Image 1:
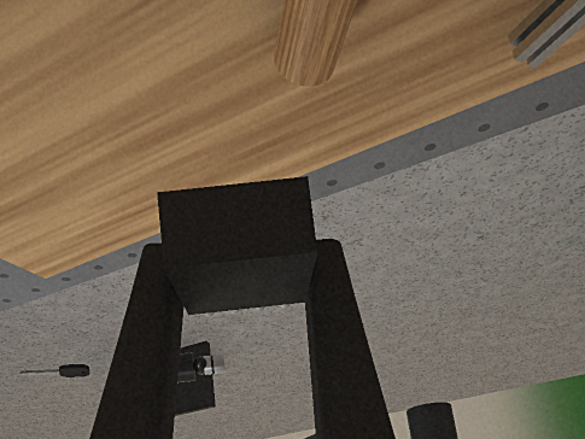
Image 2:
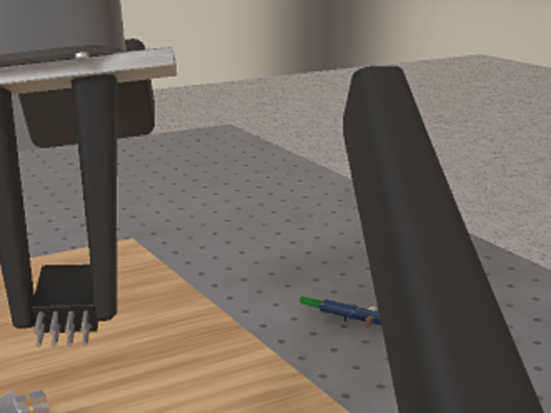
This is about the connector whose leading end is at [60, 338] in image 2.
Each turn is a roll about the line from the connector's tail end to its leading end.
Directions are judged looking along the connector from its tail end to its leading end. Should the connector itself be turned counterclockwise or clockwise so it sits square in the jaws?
clockwise
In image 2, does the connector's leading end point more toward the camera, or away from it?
toward
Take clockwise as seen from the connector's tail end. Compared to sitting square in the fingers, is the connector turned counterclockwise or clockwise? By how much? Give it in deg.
counterclockwise, 5°
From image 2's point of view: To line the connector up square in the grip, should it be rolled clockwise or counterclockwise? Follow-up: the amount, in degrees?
counterclockwise, 5°
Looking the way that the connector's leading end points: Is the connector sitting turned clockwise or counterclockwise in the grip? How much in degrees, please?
counterclockwise, 5°
